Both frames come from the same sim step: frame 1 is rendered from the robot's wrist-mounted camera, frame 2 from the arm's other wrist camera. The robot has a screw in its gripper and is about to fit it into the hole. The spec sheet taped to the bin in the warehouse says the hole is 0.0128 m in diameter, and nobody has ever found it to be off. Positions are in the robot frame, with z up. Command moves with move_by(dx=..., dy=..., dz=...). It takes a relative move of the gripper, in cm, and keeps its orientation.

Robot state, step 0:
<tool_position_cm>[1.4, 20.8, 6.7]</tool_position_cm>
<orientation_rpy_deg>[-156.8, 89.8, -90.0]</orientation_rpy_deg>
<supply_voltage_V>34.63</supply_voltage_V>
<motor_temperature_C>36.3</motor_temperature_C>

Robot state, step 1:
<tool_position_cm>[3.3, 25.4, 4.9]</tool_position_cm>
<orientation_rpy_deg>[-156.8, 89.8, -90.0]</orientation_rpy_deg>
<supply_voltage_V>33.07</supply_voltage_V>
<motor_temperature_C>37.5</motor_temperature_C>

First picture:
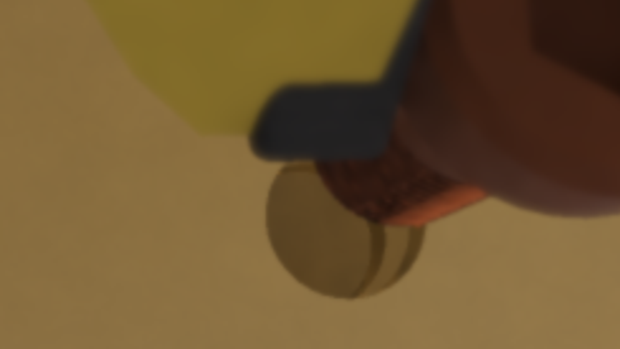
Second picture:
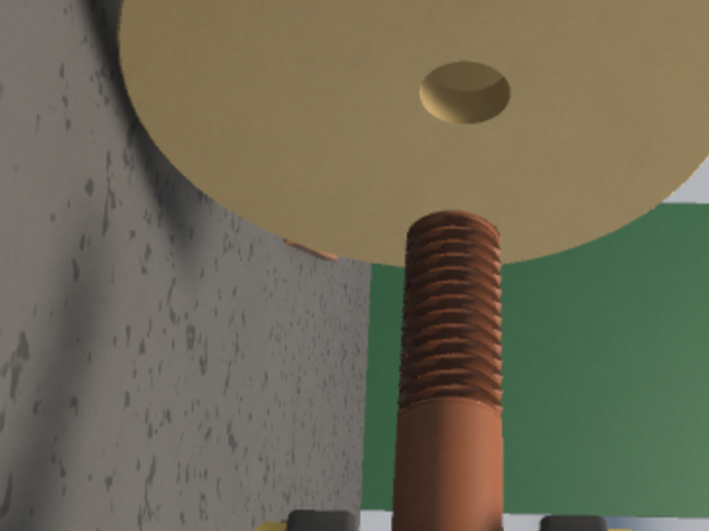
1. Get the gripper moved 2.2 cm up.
move_by(dx=0.0, dy=0.0, dz=2.2)
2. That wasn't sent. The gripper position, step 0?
[1.4, 20.8, 6.7]
